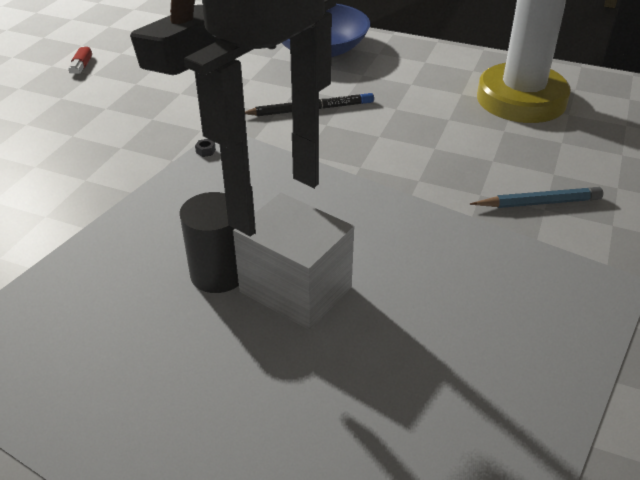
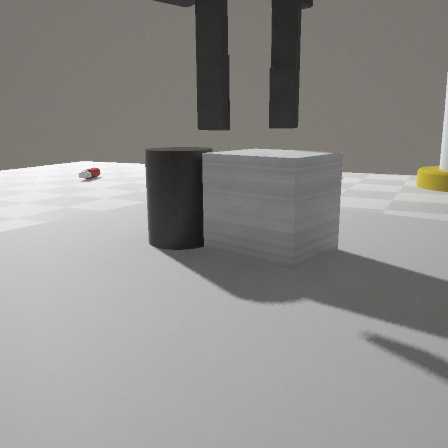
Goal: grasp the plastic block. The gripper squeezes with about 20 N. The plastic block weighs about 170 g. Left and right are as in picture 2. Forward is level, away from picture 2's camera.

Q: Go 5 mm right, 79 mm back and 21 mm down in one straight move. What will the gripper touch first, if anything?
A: The plastic block
